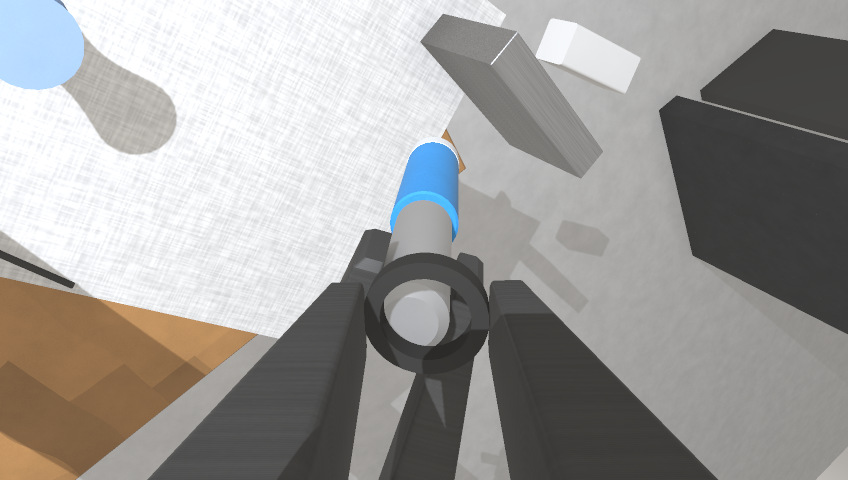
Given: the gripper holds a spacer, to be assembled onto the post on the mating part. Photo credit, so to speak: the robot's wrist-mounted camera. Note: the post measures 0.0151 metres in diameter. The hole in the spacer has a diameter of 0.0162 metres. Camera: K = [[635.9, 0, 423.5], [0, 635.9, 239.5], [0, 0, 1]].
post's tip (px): (408, 323)
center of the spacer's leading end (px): (427, 307)
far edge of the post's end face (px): (405, 349)
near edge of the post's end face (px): (412, 297)
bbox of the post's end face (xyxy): [379, 297, 438, 349]
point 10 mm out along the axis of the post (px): (404, 351)
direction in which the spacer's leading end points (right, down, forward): [0.10, -0.39, 0.92]
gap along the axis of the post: 1.5 mm
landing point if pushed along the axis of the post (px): (428, 304)
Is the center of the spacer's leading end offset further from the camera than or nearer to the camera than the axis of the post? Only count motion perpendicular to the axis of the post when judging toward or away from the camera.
nearer
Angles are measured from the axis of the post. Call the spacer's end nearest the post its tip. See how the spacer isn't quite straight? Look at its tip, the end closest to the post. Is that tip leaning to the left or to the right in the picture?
Right
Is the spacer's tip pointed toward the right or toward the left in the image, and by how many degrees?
Toward the right, 2.8°
